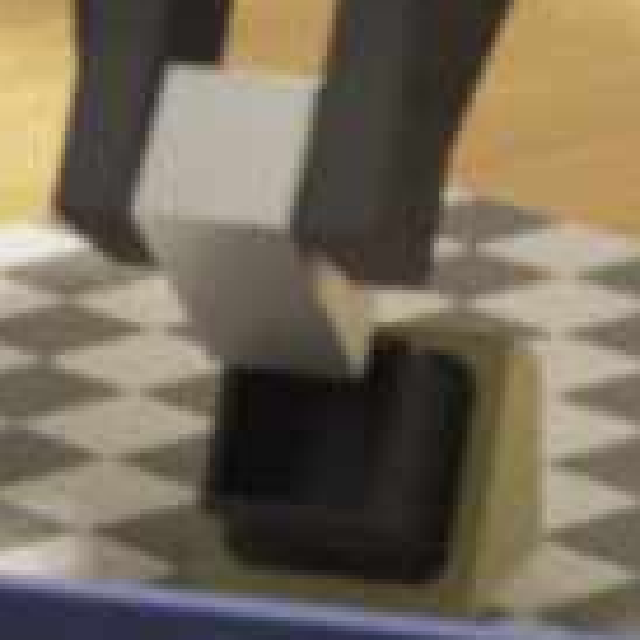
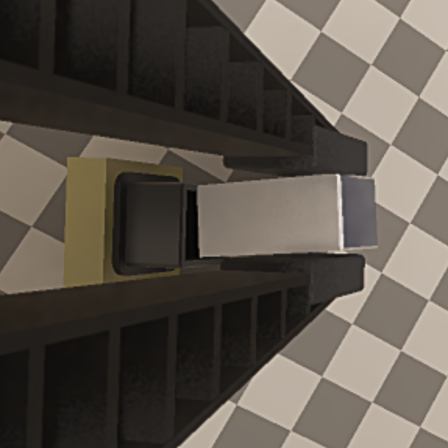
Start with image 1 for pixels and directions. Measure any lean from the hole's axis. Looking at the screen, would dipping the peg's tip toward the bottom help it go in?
No
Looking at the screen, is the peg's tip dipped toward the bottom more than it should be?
Yes
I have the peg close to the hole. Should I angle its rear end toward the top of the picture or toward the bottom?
Bottom
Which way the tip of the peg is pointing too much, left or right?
It points too much to the left.
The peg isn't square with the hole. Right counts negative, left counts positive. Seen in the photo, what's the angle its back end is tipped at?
-6°
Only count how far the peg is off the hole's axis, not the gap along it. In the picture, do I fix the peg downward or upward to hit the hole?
Fix it downward in the picture.
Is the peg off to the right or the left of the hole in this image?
The right
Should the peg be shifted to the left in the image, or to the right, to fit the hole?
It should be shifted to the left.
